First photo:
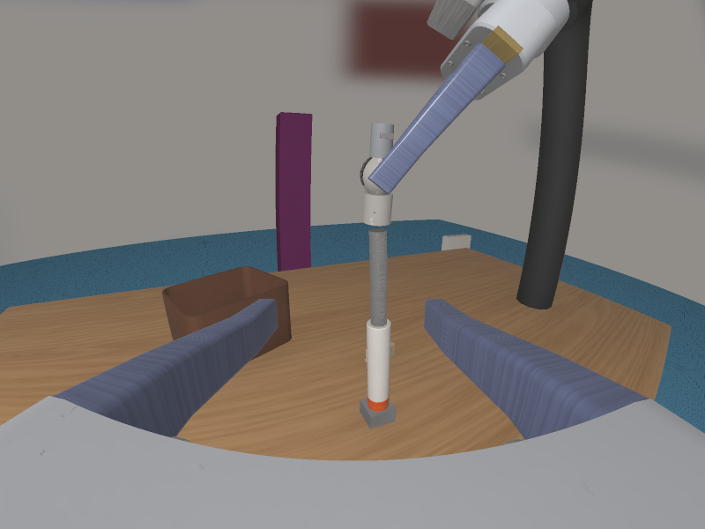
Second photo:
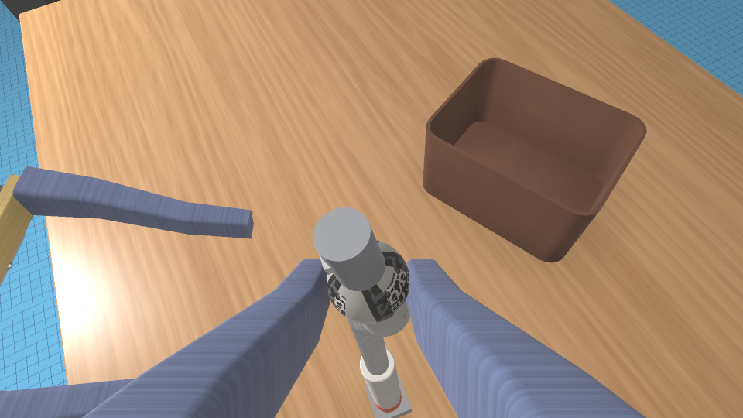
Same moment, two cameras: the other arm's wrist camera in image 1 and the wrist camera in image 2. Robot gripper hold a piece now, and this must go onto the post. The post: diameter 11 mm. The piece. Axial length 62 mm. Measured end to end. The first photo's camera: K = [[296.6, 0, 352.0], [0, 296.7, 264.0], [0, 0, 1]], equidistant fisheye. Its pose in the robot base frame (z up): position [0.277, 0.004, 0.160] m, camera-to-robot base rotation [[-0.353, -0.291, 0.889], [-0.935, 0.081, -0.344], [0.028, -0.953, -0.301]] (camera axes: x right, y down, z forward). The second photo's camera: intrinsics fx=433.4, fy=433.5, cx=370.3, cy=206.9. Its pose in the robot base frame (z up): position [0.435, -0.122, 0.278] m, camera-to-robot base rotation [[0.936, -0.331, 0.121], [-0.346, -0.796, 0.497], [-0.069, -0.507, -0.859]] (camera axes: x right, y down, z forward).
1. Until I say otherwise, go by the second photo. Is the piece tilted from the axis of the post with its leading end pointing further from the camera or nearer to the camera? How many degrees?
3° further
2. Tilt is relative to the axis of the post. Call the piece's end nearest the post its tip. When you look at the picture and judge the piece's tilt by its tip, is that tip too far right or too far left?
The tip is too far right.
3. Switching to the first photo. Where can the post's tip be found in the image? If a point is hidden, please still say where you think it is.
[377, 230]
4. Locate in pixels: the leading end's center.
[376, 222]
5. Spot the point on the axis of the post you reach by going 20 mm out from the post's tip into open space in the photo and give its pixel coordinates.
[377, 197]
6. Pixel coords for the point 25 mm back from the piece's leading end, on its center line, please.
[379, 183]
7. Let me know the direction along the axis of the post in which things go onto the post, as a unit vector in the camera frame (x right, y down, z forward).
[0.04, 0.94, 0.33]
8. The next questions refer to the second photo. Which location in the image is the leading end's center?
[385, 310]
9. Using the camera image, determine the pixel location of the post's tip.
[362, 314]
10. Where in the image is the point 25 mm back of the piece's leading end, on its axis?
[371, 286]
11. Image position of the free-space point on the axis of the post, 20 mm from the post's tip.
[355, 292]
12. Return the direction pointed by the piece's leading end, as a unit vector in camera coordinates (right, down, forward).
[0.19, 0.49, 0.85]
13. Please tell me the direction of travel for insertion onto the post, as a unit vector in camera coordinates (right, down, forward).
[0.09, 0.56, 0.82]
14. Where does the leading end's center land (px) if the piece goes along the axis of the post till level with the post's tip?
[385, 314]
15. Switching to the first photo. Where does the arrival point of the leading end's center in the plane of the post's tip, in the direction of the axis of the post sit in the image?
[376, 227]
